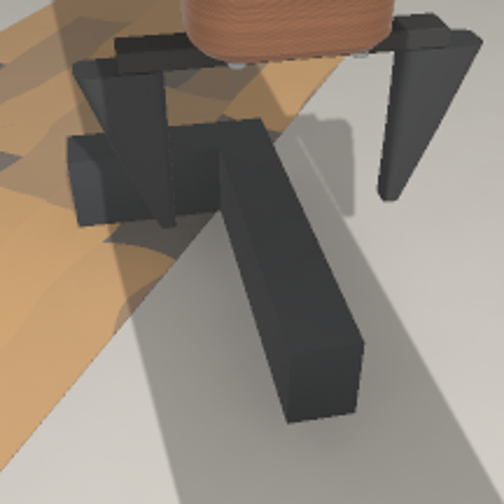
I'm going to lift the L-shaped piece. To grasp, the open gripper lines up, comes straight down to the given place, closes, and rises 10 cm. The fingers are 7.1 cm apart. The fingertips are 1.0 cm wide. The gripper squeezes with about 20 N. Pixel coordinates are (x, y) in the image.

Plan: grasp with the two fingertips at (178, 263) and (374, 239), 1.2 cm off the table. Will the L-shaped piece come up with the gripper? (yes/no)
yes
